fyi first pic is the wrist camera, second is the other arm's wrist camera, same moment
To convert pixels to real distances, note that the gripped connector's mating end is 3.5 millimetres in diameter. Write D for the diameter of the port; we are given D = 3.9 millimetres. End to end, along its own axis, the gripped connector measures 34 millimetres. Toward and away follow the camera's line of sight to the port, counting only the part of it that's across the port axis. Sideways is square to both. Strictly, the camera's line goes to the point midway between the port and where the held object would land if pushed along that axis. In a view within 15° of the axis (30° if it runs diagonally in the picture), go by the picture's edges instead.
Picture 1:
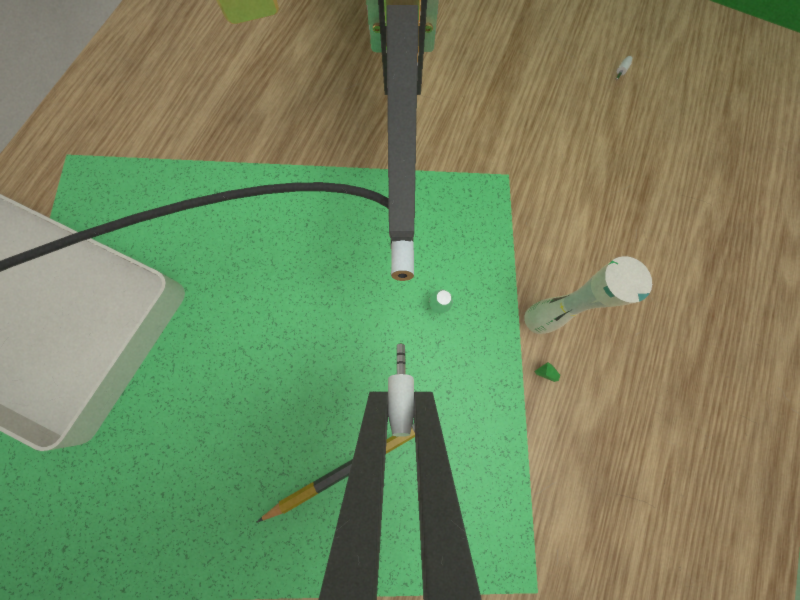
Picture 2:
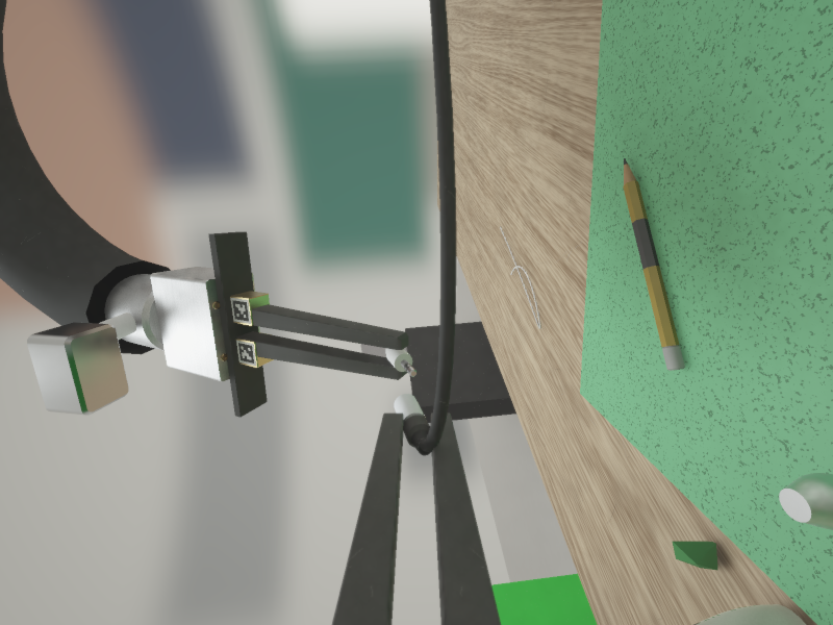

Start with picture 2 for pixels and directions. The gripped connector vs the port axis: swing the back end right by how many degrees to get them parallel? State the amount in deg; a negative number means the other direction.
+7
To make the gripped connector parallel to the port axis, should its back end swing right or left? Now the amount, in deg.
right, 7°
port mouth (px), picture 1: [402, 275]
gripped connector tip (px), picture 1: [400, 344]
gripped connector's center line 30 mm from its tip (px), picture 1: [401, 422]
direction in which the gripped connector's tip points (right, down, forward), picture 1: [0.00, -0.86, 0.51]
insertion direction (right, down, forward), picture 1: [0.01, -0.92, 0.40]
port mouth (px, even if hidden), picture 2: [405, 404]
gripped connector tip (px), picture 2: [413, 373]
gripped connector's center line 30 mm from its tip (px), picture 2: [393, 352]
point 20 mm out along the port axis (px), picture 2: [395, 382]
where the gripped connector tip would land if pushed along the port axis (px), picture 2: [428, 399]
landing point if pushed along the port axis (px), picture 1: [401, 286]
